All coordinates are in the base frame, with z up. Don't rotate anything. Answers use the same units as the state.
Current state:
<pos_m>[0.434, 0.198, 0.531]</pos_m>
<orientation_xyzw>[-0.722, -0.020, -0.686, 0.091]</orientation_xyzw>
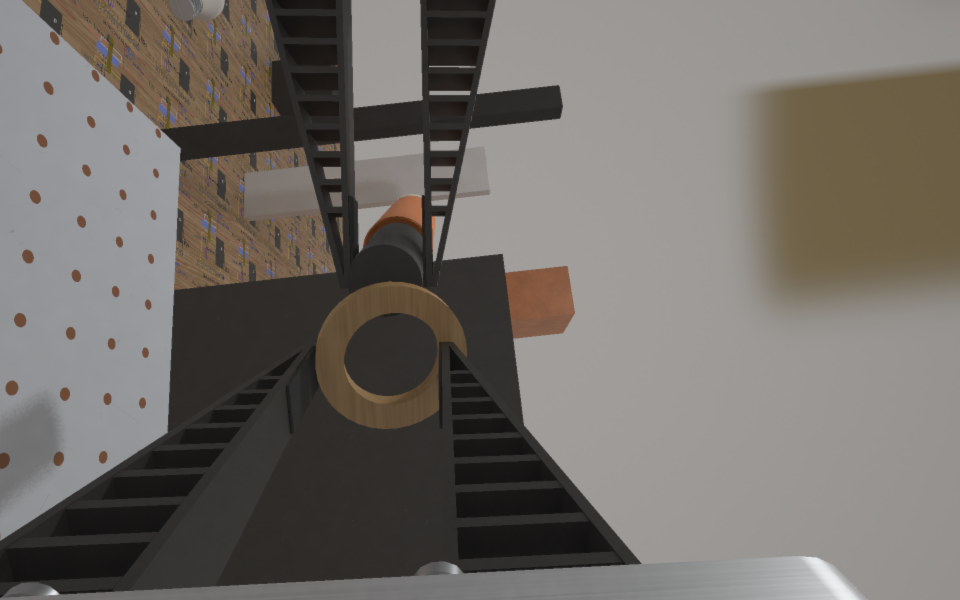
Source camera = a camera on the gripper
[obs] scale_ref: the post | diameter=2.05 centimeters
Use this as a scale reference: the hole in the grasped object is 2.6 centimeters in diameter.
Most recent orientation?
[-0.722, -0.020, -0.686, 0.091]
